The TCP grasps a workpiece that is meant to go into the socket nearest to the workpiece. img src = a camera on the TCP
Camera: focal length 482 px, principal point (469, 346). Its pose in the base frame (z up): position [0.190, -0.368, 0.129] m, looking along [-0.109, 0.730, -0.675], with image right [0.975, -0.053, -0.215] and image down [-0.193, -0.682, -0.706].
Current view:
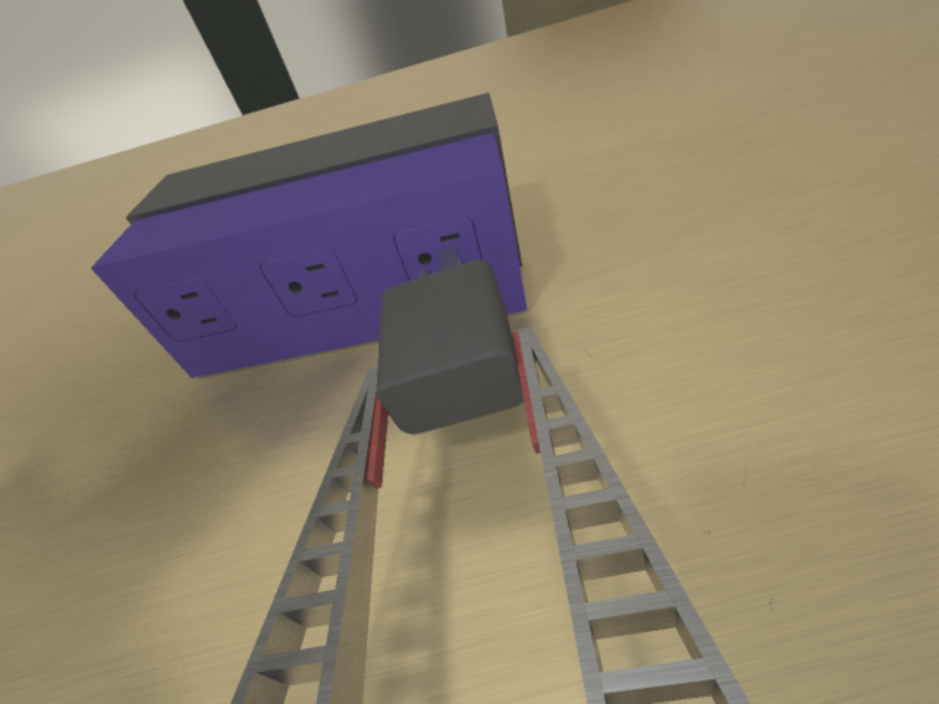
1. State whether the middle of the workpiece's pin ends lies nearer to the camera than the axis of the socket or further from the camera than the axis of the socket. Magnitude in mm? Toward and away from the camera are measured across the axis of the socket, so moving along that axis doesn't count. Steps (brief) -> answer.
Leading end at (440, 268), socket at (440, 255)
Gap along the axis ≈ 5.4 mm
Pushed straight in, it lands at (440, 260)
Its miss has a component of 4.6 px further from the camera
Scale that way ≈ 2.34 px/mm
Offset = 4.6 / 2.34 = 2.0 mm
Final answer: further, 2.0 mm
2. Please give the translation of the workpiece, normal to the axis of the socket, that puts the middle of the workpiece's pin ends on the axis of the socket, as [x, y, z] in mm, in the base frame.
[0.6, 0.0, 1.9]
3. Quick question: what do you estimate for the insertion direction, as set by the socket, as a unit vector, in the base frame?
[0.00, 1.00, 0.00]
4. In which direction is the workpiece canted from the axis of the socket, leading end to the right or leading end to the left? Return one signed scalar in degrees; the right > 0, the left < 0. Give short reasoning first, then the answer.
Leading end at (440, 268)
50 mm back along its center line: (450, 366)
If it were straight, that would be at (441, 367)
The difference has a component of 8.6 px to the right
At about 3.54 px/mm, that's 8.6 / 3.54 = 2.4 mm
Its tail end leans asin(2.4 / 50) = 3° that way, so its leading end points to the left
Final answer: -3
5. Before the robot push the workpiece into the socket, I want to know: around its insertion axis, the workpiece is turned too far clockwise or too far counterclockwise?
Too far counterclockwise
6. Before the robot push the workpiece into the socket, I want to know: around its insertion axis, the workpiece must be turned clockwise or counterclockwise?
Clockwise
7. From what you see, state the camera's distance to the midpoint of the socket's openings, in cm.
17.9 cm
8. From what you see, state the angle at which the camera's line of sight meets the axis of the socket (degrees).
32 degrees
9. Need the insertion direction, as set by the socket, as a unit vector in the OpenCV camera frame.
[-0.05, -0.68, 0.73]
